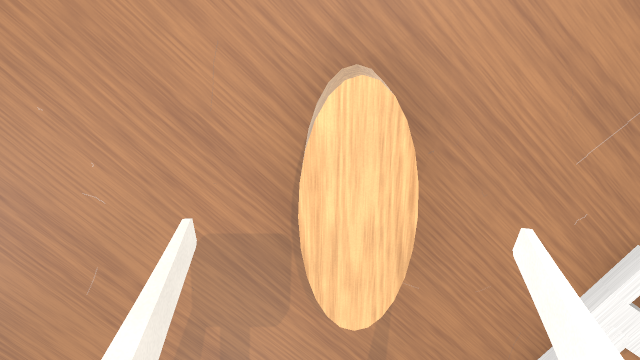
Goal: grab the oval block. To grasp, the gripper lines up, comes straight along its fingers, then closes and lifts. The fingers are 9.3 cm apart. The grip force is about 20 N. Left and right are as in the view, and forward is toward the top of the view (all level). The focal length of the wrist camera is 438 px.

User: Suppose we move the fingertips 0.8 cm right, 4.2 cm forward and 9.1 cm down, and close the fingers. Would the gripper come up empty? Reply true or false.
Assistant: true

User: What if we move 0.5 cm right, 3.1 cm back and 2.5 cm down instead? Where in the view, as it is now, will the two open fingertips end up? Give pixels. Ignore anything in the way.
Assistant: (236, 272) and (490, 279)

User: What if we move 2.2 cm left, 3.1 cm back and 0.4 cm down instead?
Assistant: (140, 308) and (427, 316)
